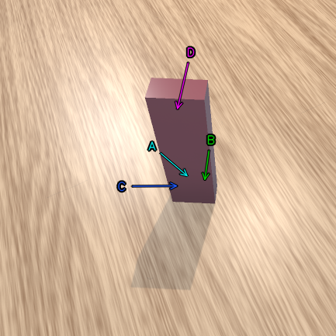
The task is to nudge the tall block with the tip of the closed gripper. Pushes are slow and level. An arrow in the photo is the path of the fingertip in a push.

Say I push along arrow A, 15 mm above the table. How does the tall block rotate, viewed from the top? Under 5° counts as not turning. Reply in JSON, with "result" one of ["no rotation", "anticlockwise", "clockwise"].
{"result": "anticlockwise"}
